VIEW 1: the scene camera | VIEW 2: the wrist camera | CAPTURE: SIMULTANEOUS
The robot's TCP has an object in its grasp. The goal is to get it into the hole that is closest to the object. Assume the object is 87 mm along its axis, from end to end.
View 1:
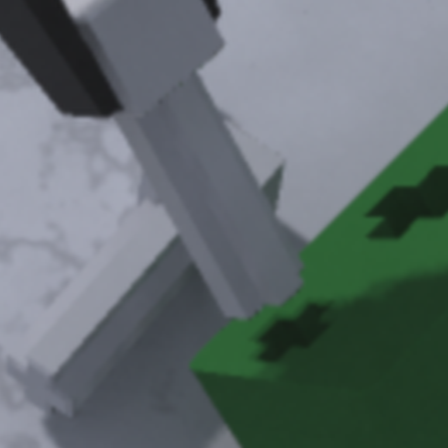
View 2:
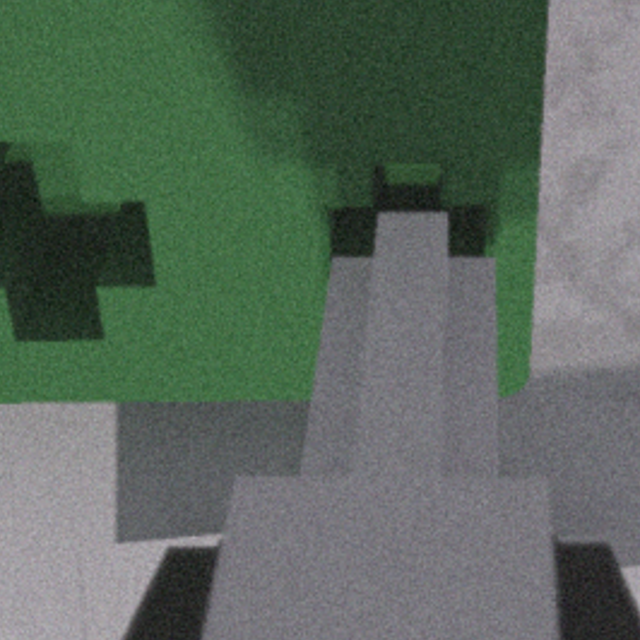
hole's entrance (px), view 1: [292, 329]
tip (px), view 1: [267, 295]
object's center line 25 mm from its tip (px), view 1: [219, 208]
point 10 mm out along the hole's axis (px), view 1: [271, 296]
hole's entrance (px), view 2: [407, 241]
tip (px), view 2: [414, 283]
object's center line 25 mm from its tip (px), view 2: [407, 390]
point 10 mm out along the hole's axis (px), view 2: [407, 279]
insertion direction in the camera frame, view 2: [0.01, -0.68, 0.73]
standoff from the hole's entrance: 11.1 mm
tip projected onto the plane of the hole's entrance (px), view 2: [414, 241]
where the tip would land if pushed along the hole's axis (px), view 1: [289, 331]
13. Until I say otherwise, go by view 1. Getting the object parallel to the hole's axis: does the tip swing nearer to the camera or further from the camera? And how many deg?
0°
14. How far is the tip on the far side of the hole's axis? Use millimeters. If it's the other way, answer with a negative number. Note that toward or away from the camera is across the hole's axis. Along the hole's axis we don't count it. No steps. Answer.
-0.5
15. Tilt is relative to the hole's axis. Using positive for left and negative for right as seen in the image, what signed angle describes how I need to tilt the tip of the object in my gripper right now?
-2°
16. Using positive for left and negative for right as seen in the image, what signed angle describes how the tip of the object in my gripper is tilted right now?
2°
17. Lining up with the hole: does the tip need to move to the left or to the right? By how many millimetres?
0.8 mm right
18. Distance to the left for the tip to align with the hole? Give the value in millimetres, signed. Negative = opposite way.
-0.8
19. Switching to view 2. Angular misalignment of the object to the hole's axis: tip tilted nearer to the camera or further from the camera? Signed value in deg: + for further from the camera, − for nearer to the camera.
1
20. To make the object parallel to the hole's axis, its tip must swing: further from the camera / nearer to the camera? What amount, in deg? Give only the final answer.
1° nearer
